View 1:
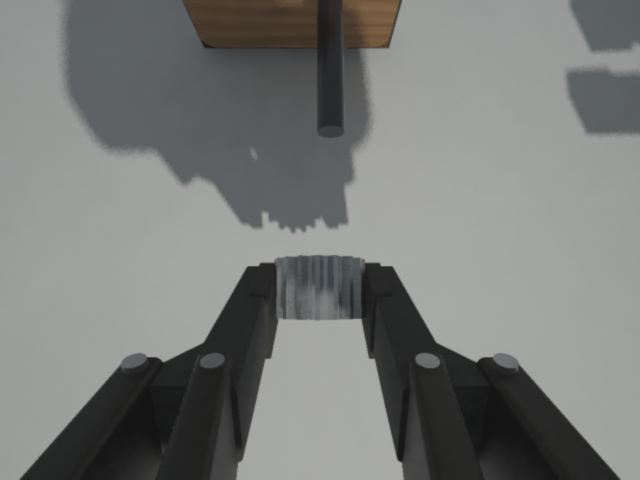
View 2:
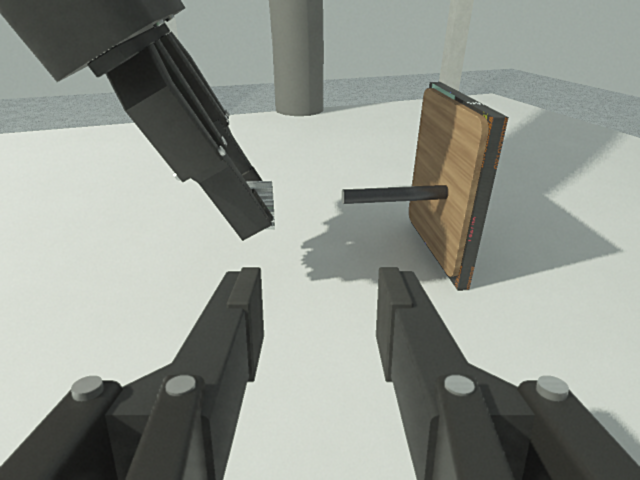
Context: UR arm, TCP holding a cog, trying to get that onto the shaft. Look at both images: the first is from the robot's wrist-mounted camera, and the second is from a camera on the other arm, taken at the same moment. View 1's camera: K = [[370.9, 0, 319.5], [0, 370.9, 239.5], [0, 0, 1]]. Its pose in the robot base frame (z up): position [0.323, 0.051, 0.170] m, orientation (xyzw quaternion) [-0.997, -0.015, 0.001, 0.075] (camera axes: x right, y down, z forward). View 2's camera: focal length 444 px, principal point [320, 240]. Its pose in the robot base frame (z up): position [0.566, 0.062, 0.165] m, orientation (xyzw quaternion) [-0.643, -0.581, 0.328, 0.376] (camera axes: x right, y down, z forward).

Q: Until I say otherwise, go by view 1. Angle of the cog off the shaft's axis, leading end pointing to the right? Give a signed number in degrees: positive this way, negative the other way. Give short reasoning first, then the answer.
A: Leading end at [319, 259]
10 mm back along its center line: [319, 290]
If it were straight, that would be at [319, 290]
The difference has a component of 0.0 px to the left
At about 3.1 px/mm, that's 0.0 / 3.1 = 0.0 mm
Its rear end leans asin(0.0 / 10) = 0° that way
=> 0

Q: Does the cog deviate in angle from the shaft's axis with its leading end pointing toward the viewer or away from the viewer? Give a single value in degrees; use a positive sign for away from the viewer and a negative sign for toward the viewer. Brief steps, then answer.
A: If it were straight, the cog would be seen about 84° from end-on
It's seen about 84° from end-on
Its rear end leans 84 - 84 = 0°
=> 0

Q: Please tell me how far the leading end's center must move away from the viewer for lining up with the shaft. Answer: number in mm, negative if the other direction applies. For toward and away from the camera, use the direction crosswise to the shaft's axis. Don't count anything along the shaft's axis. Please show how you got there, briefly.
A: View 1: leading end at [319, 259], shaft at [330, 132]
View 2: leading end at [273, 205], shaft at [342, 196]
Let g be the gap along the axis, d the offset away from view 1's camera, and s the offset to the right in view 1
s ≈ -3.8 mm
In view 1 it looks 40.0 mm out along the axis: 0.91 g + 0.42 d + 0.01 s = 40.0
In view 2 it looks 3.2 mm across the axis (down is positive): 0.91 d + 0.41 s = 3.2
Solving: g = 41.6 mm, d = 5.2 mm
=> -5.2

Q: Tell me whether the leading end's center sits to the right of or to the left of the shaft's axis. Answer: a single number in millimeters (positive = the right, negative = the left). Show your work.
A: Leading end at [319, 259], shaft at [330, 132]
Gap along the axis ≈ 41.7 mm
Pushed straight on, it lands at [319, 138]
Its miss has a component of 11.2 px to the left
Scale that way ≈ 2.97 px/mm
Offset = 11.2 / 2.97 = 3.8 mm
=> -3.8
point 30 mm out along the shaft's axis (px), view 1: [331, 221]
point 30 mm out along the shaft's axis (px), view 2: [293, 198]
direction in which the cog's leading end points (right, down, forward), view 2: [0.99, -0.06, 0.13]
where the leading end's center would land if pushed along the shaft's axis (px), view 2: [341, 201]
